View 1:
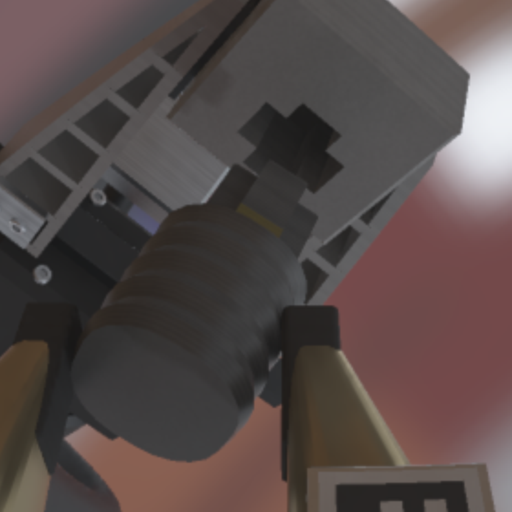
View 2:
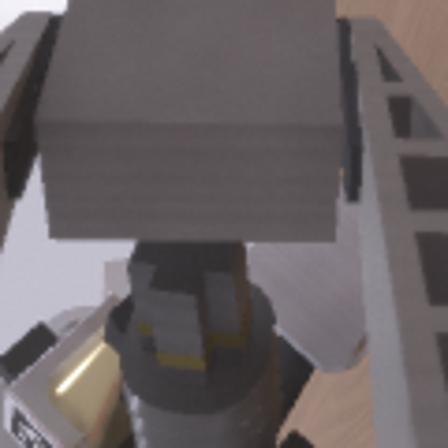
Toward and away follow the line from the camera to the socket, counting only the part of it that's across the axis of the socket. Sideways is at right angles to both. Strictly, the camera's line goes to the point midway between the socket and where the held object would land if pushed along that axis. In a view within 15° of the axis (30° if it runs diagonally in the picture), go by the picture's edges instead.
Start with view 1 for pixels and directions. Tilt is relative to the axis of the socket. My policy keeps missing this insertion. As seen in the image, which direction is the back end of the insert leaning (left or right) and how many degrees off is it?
Left, 4 degrees
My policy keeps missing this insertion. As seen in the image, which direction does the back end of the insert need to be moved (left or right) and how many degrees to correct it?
Right, 4 degrees
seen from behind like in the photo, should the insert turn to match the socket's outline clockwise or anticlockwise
clockwise
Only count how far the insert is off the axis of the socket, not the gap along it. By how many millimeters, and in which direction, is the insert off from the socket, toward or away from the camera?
3 mm away from the camera
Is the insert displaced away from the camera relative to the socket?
Yes
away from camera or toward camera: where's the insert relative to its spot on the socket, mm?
away from camera, 3 mm
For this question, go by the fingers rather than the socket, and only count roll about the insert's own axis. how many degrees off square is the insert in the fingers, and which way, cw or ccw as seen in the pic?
28° cw
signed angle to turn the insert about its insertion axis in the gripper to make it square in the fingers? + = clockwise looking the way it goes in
-28°
